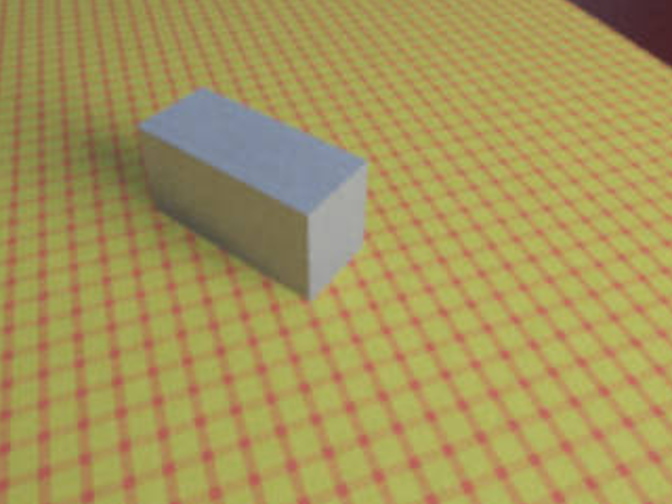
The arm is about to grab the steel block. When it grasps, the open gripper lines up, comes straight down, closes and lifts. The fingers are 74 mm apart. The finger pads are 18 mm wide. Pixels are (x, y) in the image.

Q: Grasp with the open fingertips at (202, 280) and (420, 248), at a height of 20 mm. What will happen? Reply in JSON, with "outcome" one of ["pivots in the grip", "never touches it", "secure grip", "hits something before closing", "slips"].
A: {"outcome": "slips"}
